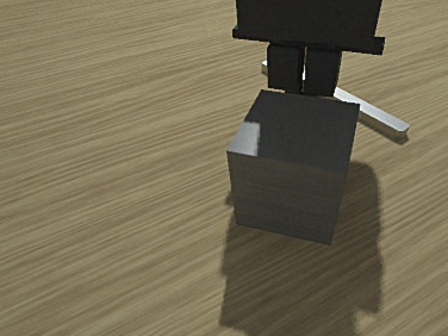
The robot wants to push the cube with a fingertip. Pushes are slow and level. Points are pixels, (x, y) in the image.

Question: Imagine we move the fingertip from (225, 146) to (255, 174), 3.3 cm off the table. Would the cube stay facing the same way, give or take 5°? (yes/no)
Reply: no
